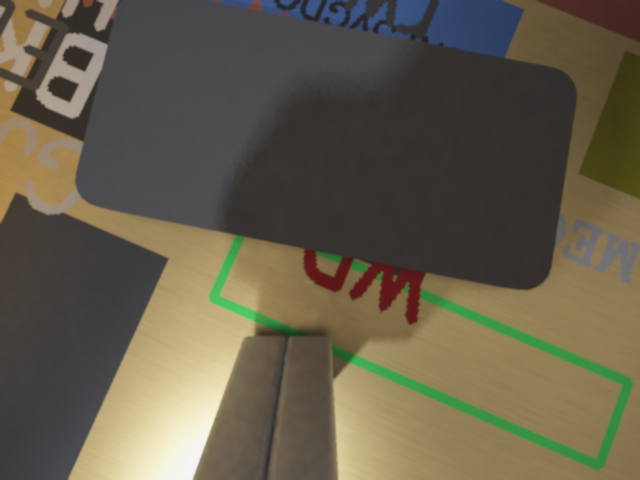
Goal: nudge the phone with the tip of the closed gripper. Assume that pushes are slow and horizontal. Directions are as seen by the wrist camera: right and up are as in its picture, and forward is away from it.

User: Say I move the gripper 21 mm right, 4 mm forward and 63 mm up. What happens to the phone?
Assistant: It slides, and turns counterclockwise by about 15° (seen from above).
